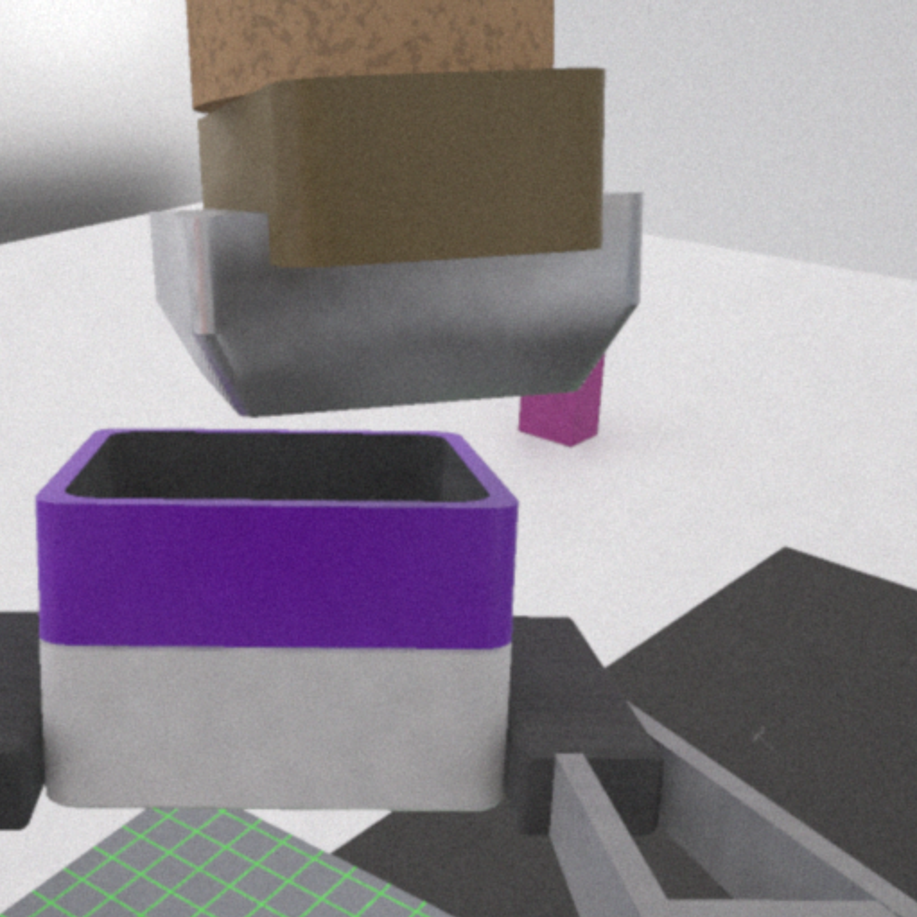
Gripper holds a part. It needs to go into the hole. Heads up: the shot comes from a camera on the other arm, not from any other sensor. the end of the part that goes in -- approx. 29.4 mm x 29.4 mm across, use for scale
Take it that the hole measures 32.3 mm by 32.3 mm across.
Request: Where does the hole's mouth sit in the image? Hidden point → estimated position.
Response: (277, 461)
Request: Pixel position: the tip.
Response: (373, 380)
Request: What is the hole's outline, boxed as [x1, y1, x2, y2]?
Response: [57, 430, 496, 502]
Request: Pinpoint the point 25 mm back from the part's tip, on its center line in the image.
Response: (362, 21)
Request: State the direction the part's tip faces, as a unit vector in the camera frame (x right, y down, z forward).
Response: [0.05, 0.96, 0.27]
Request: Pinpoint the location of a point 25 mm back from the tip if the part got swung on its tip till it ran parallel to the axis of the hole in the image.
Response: (383, 22)
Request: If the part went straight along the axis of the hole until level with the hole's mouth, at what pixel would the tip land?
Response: (370, 492)
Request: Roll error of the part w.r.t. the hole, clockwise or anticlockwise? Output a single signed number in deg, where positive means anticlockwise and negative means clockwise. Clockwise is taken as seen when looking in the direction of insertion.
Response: 10
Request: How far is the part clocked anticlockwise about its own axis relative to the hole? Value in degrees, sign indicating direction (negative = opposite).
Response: 10
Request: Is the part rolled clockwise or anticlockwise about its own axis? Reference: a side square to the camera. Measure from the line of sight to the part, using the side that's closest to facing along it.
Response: Anticlockwise
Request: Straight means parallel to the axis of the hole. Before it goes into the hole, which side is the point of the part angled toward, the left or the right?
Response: It's angled toward the right.
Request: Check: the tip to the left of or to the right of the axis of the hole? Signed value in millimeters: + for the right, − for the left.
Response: 7.5
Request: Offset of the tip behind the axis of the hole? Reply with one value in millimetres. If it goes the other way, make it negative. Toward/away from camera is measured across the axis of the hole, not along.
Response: -12.5
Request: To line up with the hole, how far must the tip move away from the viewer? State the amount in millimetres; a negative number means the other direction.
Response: 12.5
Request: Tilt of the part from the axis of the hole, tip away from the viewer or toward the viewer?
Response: Away
